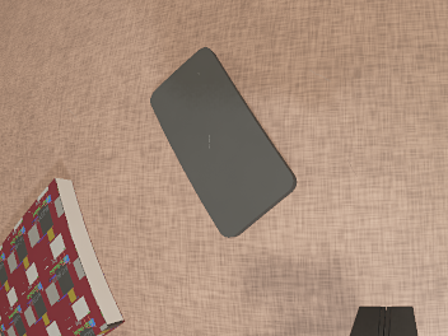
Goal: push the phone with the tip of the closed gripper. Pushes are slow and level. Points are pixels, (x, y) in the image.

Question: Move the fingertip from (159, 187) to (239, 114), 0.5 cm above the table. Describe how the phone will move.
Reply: It slides along with almost no turn.
